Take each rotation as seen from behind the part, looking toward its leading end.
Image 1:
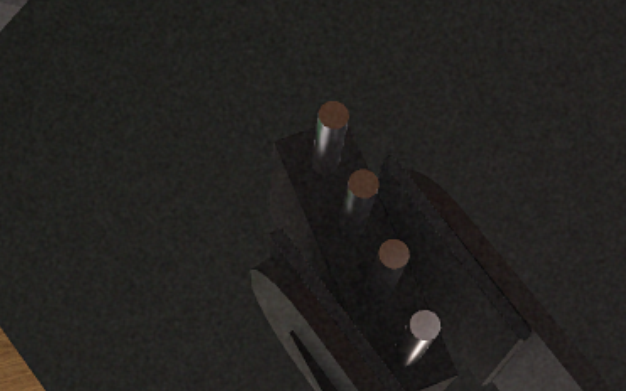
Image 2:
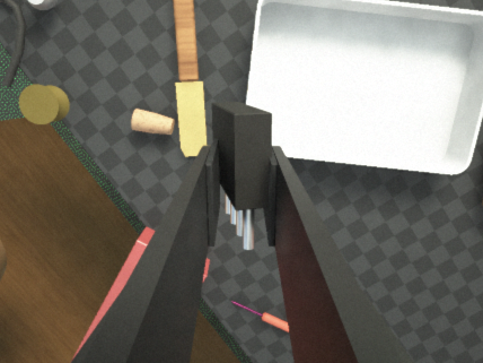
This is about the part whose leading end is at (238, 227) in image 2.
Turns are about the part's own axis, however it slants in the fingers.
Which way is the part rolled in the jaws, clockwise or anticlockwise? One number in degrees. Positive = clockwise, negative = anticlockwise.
-14
